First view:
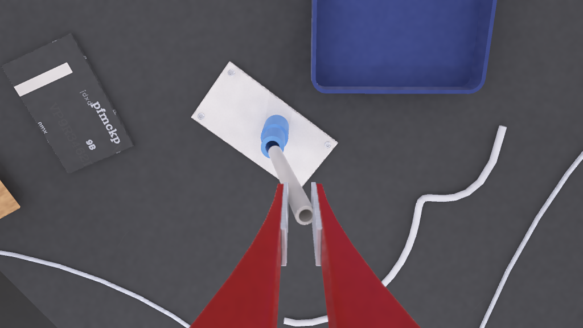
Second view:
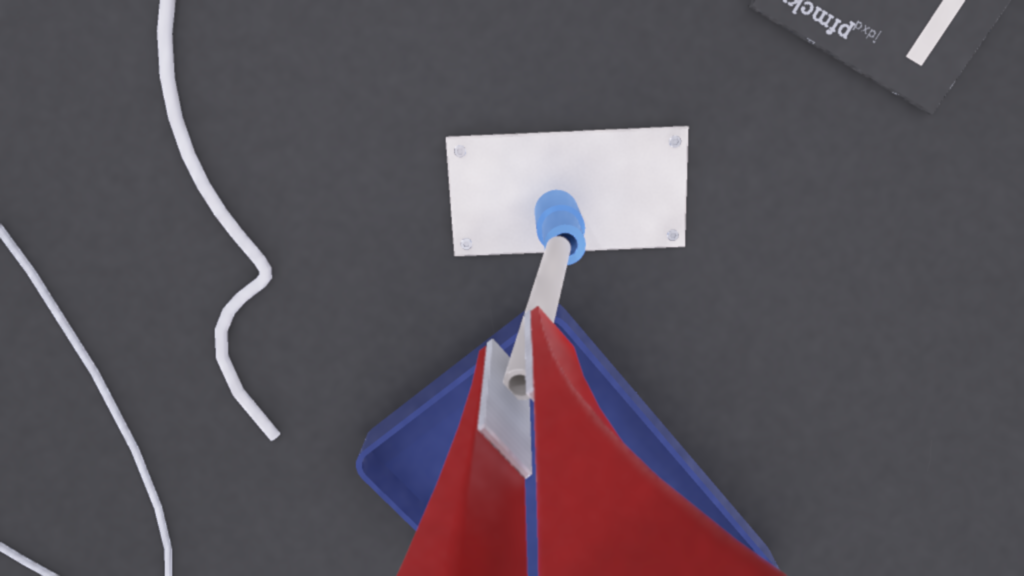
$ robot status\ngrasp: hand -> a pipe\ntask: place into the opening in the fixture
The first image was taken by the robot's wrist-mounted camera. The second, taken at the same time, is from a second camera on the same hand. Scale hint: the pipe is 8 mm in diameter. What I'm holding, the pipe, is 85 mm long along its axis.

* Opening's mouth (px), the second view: (564,245)
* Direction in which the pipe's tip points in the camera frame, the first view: [-0.19, -0.31, 0.93]
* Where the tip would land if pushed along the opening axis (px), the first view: (275,150)
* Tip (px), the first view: (275,152)
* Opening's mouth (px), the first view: (272,147)
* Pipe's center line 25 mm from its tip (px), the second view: (550,277)
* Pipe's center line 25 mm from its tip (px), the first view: (281,165)
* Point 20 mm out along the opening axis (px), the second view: (569,261)
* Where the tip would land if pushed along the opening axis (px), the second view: (557,244)
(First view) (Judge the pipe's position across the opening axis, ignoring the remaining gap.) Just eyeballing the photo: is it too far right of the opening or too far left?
It's too far right.
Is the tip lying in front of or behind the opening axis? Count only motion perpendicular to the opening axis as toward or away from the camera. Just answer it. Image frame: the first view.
Behind
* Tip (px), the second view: (558,247)
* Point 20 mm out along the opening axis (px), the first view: (270,157)
